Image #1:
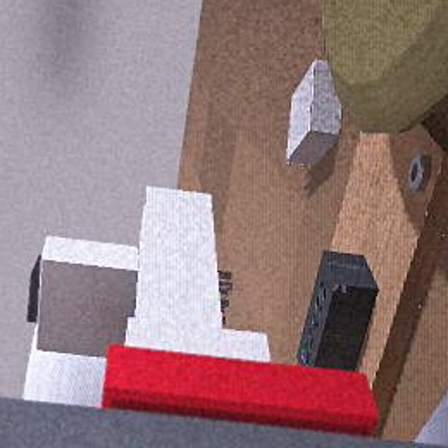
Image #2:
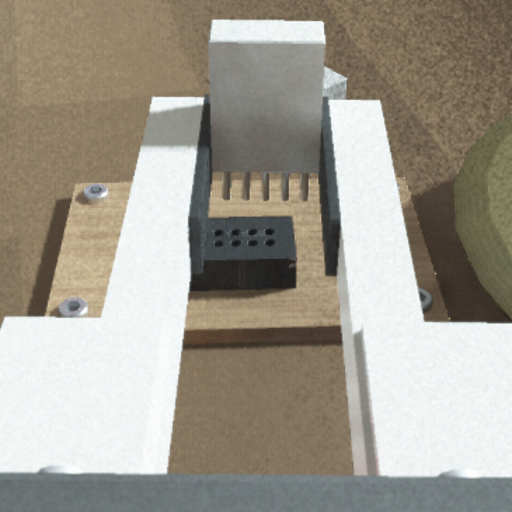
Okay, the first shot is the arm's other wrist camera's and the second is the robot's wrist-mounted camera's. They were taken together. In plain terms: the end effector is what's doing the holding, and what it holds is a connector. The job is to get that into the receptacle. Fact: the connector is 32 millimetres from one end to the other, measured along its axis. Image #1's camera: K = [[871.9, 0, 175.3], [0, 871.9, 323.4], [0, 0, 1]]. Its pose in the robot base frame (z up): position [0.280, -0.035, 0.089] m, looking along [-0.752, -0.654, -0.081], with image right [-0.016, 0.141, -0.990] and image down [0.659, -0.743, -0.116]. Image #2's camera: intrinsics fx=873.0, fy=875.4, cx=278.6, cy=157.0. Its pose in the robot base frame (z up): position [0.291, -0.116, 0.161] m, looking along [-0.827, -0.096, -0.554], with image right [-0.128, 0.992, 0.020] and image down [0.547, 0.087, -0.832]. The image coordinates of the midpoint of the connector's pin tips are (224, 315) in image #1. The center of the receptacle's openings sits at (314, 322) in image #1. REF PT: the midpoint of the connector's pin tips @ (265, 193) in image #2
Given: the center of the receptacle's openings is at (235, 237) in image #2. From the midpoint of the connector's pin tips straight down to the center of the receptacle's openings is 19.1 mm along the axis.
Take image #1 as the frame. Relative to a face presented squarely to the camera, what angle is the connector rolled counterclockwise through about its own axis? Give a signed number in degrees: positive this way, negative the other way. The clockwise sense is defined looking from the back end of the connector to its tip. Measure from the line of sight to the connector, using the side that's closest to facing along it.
-32
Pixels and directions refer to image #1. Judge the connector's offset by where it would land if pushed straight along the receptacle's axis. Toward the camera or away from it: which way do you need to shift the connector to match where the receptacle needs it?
Away
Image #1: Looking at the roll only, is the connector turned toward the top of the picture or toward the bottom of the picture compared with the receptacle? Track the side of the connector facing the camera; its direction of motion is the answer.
down
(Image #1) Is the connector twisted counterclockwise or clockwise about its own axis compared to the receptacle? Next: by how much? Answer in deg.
clockwise, 3°
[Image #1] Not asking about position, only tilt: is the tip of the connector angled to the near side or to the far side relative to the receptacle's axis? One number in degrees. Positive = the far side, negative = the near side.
0
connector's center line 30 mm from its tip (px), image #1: (54, 295)
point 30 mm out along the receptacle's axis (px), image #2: (233, 110)
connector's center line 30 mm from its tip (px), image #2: (266, 43)
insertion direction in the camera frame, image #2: [-0.02, 0.83, 0.55]
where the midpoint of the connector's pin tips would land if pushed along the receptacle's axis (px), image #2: (264, 272)
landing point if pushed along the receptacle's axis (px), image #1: (330, 327)
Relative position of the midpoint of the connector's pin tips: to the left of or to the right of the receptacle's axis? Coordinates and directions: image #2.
right
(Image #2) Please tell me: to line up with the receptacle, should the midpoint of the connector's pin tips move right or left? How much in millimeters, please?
left, 6 mm
